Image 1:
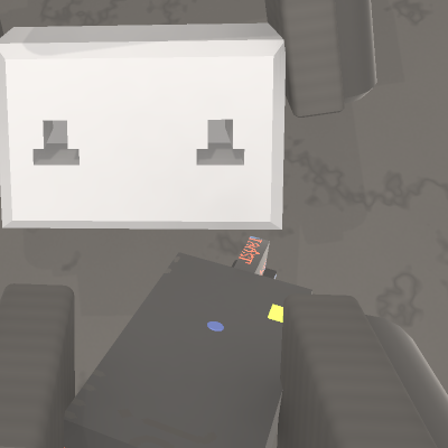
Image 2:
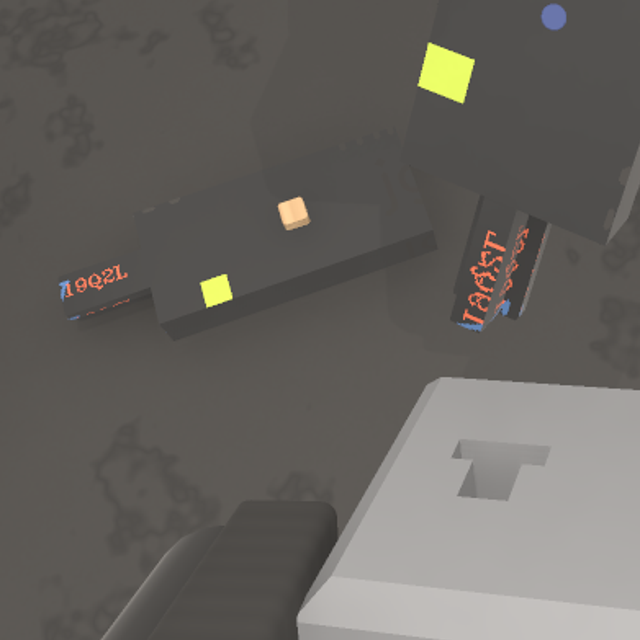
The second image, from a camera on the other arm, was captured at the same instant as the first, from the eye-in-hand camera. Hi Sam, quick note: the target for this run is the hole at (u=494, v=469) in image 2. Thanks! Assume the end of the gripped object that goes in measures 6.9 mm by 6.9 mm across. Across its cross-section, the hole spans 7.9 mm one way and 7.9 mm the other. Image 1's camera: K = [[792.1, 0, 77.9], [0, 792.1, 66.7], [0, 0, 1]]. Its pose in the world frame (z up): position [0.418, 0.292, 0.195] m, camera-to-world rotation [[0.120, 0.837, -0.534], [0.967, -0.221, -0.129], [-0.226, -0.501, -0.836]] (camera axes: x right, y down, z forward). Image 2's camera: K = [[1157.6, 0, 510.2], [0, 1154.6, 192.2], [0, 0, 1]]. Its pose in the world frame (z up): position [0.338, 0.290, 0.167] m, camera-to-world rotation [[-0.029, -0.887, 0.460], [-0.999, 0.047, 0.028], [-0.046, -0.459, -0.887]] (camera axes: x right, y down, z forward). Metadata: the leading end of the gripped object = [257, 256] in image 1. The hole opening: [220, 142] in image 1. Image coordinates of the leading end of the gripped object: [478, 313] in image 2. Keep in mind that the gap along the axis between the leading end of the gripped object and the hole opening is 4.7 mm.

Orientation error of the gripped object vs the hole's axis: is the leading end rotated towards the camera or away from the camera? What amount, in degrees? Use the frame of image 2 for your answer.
5.0° away

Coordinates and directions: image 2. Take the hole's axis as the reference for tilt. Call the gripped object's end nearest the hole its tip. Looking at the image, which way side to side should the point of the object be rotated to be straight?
Right

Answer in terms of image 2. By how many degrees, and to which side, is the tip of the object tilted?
17.8° to the left

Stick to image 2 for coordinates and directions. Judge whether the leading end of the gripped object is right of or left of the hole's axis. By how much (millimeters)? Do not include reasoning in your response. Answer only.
0 mm

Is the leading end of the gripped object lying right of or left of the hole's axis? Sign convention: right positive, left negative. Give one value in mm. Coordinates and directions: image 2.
0

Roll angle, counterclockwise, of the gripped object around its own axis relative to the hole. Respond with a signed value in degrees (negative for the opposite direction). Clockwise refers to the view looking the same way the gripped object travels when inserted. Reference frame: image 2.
-7.9

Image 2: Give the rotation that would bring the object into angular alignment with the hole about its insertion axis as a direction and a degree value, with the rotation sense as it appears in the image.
anticlockwise 7.9 deg

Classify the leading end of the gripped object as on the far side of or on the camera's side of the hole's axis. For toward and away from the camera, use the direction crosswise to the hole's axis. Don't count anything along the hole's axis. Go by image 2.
far side

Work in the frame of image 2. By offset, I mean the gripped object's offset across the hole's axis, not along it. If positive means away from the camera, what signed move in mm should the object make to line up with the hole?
-19 mm

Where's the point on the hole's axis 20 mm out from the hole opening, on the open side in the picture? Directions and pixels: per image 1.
[233, 182]

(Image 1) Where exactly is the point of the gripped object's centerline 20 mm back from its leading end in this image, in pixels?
[229, 314]

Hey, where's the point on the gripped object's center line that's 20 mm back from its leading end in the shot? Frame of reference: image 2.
[534, 121]

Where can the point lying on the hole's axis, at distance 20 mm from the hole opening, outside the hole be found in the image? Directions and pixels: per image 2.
[478, 241]

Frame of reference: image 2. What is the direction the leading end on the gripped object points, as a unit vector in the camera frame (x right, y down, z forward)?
[-0.26, 0.88, 0.40]

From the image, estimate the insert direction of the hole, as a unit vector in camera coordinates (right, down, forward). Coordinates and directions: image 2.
[0.06, 0.93, 0.35]

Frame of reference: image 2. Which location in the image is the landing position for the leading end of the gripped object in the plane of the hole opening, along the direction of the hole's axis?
[481, 356]

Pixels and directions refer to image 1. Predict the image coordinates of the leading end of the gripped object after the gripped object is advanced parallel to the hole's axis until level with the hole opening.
[253, 245]

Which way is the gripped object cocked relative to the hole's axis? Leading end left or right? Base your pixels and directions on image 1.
right

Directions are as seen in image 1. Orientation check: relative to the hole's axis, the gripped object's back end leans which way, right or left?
left
